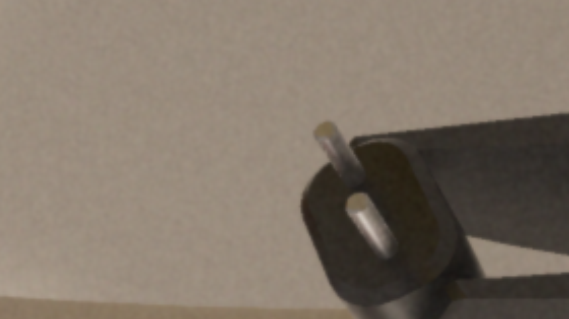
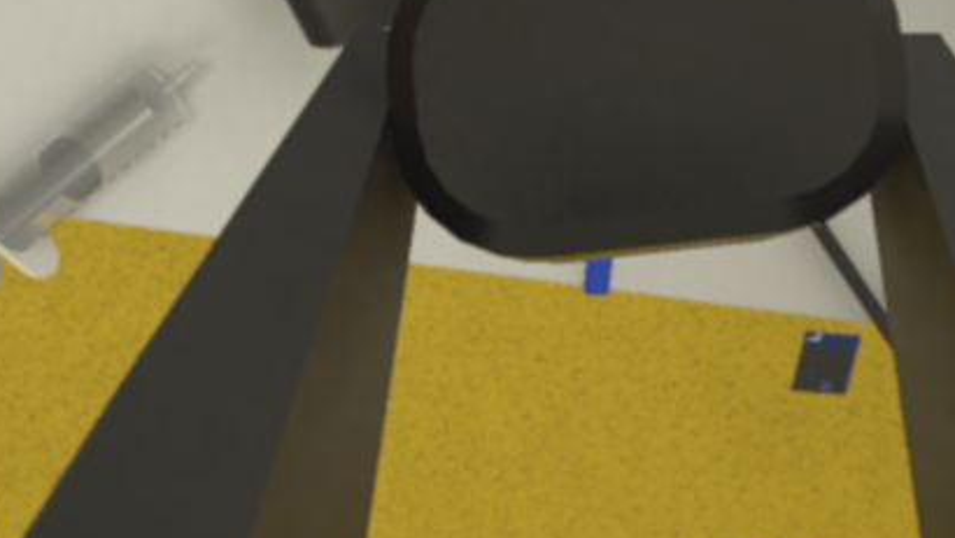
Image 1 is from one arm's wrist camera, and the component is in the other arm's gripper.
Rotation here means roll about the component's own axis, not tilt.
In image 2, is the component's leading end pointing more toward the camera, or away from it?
away

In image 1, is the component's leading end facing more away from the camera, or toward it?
toward

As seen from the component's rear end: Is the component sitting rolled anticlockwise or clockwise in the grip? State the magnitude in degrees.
anticlockwise, 7°
